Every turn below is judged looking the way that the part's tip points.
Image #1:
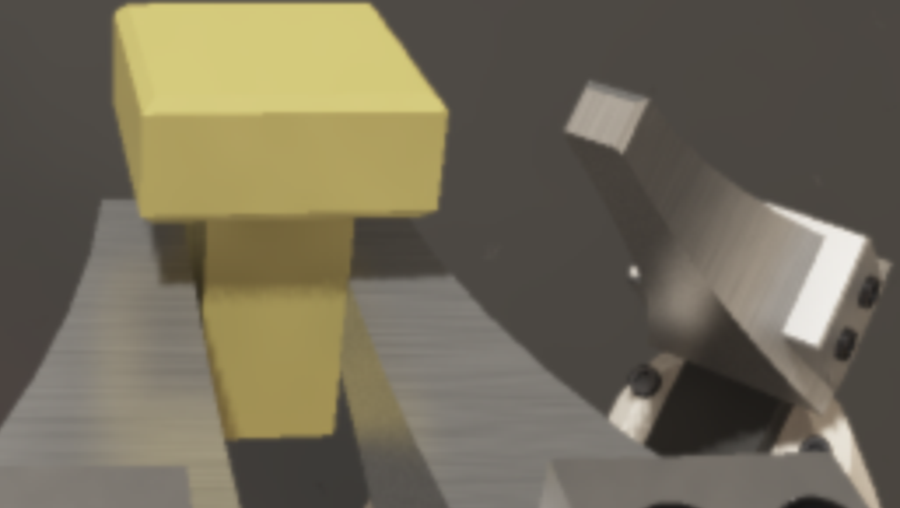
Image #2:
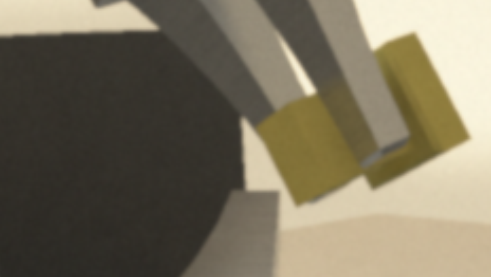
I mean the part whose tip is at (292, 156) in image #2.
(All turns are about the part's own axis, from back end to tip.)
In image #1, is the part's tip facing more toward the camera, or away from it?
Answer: away
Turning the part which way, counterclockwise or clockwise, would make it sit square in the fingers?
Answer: clockwise
